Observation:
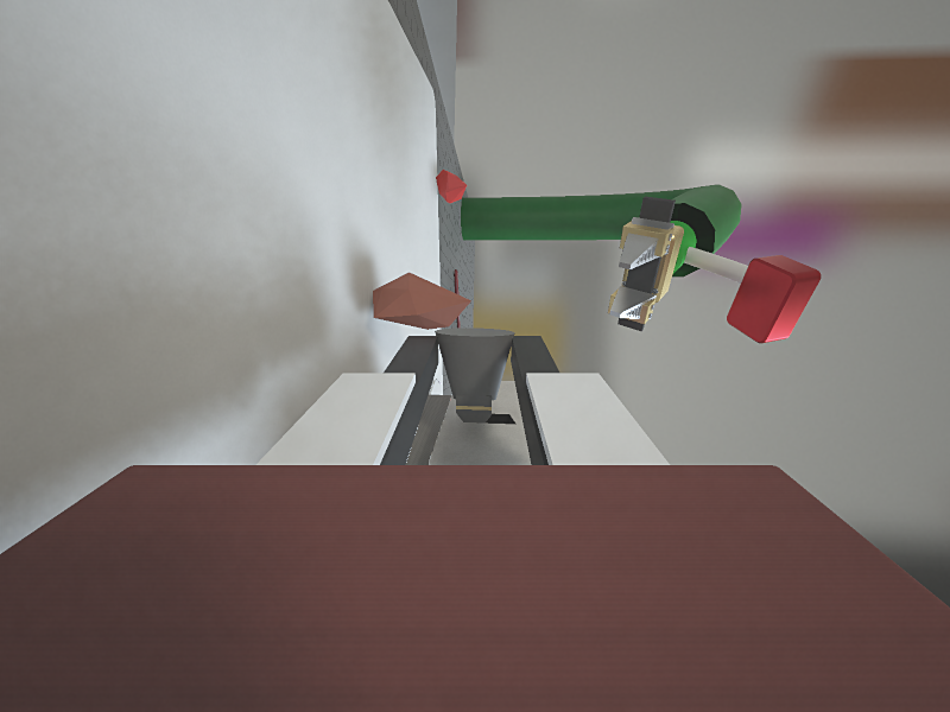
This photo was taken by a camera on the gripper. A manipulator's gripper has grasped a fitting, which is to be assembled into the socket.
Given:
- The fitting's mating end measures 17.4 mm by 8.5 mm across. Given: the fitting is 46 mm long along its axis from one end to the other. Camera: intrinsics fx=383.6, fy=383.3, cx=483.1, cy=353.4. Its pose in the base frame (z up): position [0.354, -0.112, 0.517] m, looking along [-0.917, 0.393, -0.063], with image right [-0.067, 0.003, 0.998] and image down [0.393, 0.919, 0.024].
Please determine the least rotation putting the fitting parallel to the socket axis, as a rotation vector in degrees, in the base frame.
[0, 0, 0]
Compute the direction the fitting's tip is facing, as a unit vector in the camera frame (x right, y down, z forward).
[-0.01, 0.95, 0.32]
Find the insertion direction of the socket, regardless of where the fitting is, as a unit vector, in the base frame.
[0.08, 1.00, 0.00]
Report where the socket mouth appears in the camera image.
[496, 418]
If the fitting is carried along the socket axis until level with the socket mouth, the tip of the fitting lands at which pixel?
[474, 423]
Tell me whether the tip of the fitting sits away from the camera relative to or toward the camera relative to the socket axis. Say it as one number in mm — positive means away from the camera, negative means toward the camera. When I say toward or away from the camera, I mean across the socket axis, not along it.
-5.3
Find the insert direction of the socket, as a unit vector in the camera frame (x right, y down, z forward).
[0.00, 0.95, 0.32]
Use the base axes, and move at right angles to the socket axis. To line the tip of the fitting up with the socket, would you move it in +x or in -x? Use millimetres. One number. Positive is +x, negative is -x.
-6.0
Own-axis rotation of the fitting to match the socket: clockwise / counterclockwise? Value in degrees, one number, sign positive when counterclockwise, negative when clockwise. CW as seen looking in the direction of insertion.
0.0
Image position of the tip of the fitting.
[474, 420]
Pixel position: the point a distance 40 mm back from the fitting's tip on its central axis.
[474, 344]
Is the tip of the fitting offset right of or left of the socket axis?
left
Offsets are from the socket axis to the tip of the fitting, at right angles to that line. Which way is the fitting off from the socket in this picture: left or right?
left
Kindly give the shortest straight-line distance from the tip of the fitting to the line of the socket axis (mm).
12.5 mm
